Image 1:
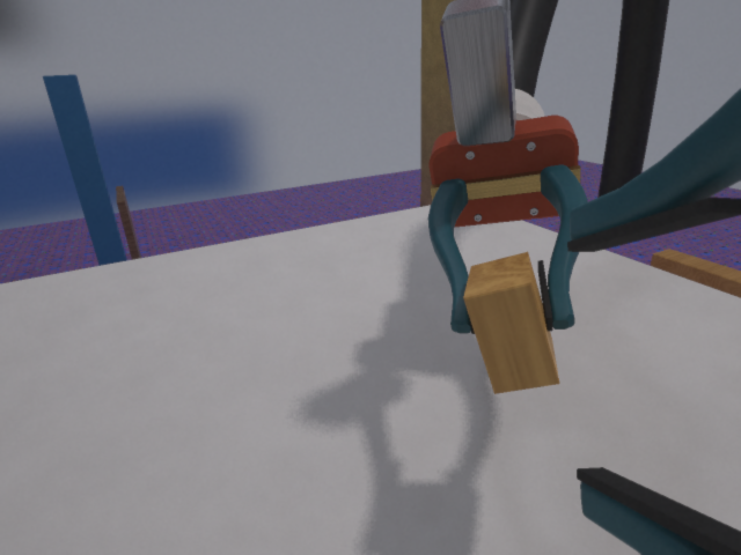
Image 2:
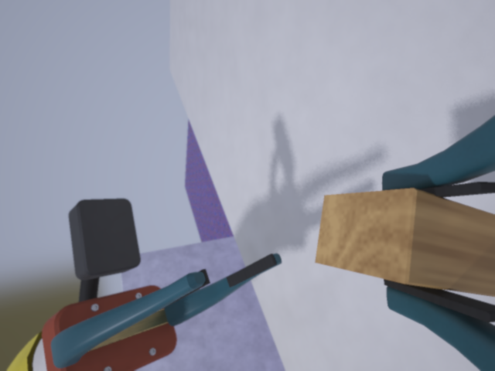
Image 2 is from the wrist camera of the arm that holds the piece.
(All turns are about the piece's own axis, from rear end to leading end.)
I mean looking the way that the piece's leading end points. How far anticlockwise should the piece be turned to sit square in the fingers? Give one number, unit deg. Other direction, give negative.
+10.5
